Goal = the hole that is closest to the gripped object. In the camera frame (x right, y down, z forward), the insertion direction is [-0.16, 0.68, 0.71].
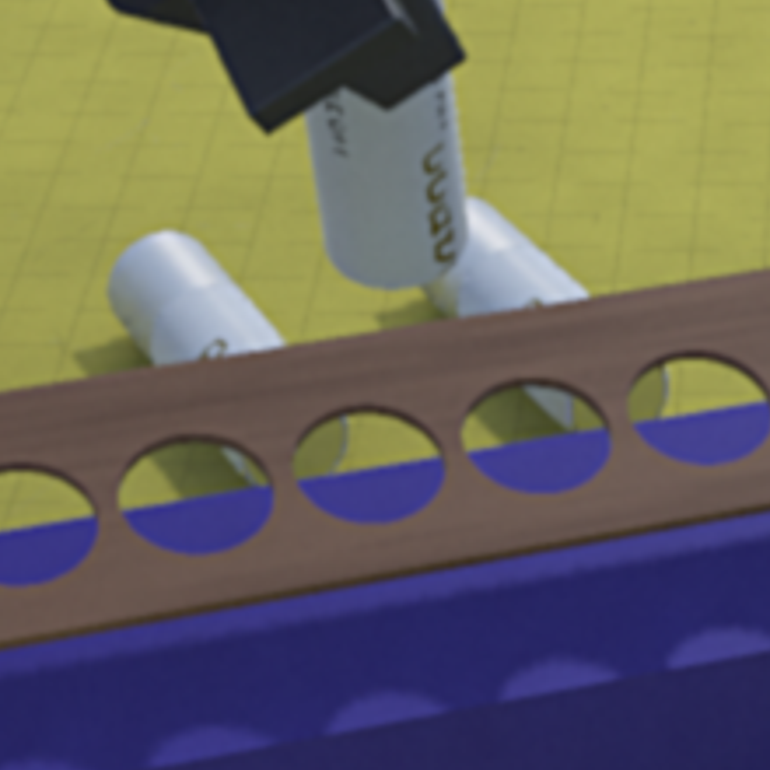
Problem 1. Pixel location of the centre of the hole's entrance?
(369, 463)
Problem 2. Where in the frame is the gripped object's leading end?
(397, 235)
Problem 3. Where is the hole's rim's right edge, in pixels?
(445, 470)
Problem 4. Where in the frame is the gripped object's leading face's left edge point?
(324, 235)
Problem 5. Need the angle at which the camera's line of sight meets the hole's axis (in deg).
39 degrees
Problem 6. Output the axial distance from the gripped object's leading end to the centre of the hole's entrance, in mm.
51.4 mm
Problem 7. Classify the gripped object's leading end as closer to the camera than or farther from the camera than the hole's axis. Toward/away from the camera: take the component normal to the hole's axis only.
farther
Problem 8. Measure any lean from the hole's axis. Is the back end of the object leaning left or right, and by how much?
Left, 9°
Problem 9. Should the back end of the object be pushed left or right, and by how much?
Right, 9°
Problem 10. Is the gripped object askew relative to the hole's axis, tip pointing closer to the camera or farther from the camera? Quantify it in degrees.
farther, 2 degrees
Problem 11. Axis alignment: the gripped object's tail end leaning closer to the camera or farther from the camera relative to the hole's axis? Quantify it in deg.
closer, 2 degrees
